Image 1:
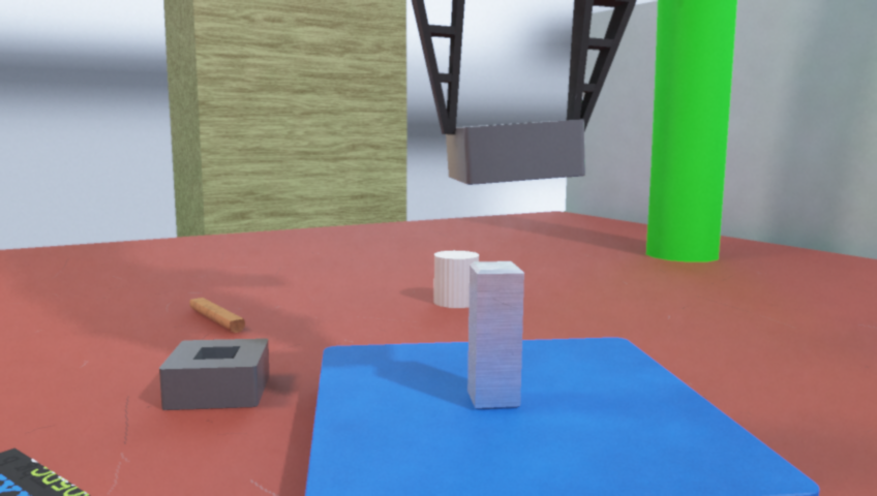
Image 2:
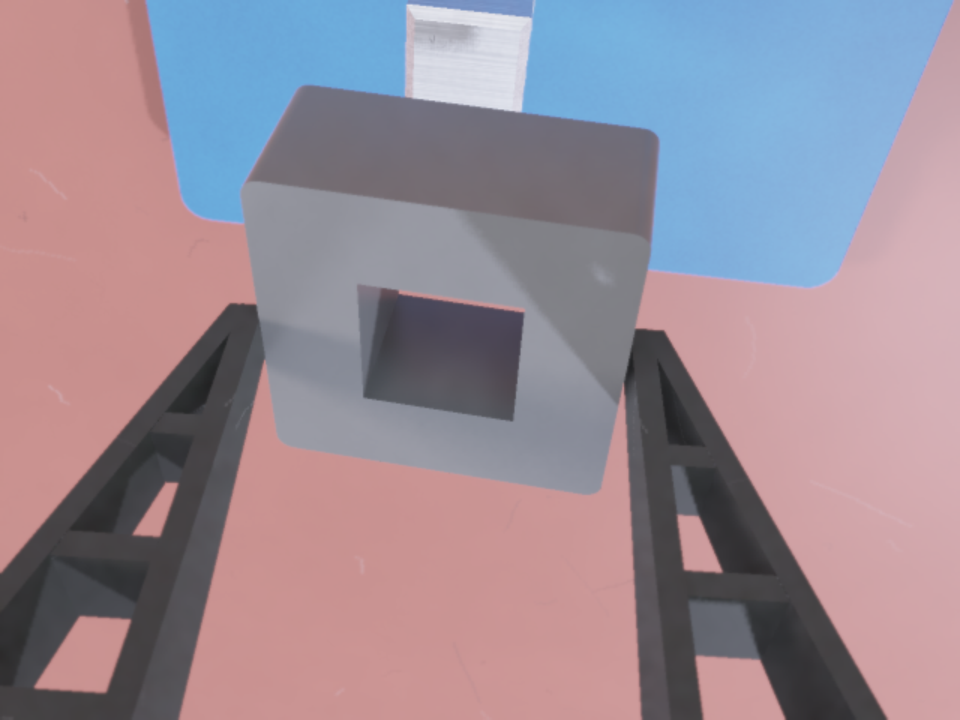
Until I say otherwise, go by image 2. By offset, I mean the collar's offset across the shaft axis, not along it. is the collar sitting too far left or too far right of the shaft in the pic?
too far right

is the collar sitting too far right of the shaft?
yes

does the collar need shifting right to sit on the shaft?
no

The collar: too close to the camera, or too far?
Too far

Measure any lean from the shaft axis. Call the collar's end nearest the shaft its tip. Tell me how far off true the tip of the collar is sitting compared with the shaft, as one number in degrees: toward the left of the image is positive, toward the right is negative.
-4°

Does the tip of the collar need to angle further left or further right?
Further left

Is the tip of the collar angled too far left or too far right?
Too far right
